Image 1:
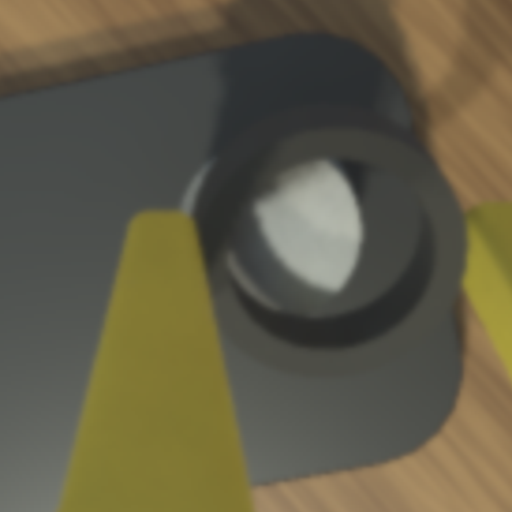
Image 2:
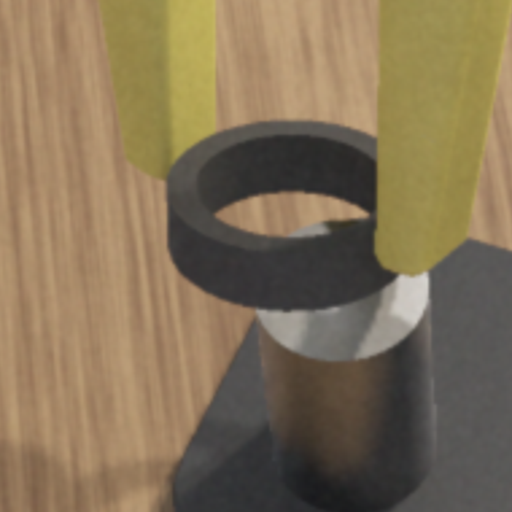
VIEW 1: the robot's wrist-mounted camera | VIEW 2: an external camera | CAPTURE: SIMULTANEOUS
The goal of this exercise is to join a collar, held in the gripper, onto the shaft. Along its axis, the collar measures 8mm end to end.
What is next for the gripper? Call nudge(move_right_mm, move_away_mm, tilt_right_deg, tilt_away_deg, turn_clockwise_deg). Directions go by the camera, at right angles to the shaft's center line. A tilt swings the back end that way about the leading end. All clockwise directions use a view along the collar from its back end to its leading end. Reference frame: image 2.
nudge(4.9, -2.7, -5, -20, 0)
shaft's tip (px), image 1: (268, 231)
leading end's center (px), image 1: (320, 226)
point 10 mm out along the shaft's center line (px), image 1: (265, 239)
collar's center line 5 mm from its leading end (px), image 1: (327, 245)
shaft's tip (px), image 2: (341, 289)
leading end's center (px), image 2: (291, 243)
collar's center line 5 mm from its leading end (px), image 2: (291, 204)
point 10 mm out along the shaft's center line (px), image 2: (336, 234)
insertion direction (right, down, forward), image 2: [-0.01, 0.60, 0.80]
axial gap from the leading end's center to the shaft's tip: 6 mm
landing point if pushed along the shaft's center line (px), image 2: (295, 273)
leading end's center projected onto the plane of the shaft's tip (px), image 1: (320, 222)

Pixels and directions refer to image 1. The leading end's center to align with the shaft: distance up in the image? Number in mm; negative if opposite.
-1
